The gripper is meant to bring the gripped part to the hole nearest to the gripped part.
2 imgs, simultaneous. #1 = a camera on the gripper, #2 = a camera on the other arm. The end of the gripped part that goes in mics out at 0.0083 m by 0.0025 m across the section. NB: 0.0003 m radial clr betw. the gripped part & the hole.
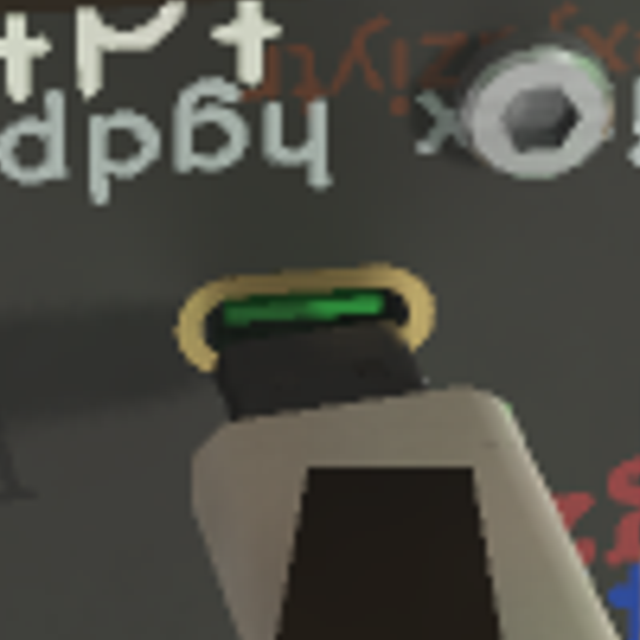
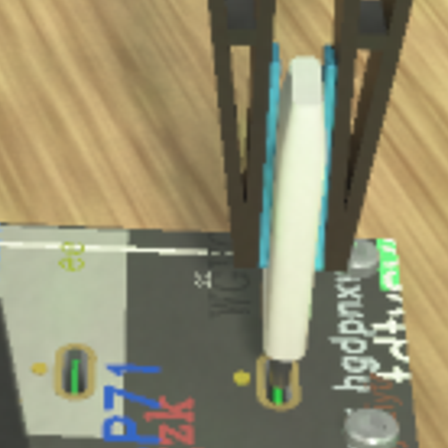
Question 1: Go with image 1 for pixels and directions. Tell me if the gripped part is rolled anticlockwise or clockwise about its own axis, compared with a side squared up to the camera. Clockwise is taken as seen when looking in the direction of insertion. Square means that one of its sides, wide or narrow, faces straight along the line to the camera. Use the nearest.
Clockwise
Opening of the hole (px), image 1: (305, 321)
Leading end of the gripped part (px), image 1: (307, 353)
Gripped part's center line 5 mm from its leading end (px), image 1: (336, 422)
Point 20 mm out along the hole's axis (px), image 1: (367, 623)
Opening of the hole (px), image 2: (277, 381)
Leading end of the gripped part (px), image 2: (279, 365)
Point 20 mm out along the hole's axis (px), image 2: (288, 246)
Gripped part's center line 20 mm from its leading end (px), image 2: (290, 242)
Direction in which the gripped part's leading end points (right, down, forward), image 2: [0.01, 0.79, 0.61]
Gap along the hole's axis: 2 mm
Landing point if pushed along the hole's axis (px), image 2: (277, 380)
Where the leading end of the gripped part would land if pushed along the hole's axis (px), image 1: (301, 321)
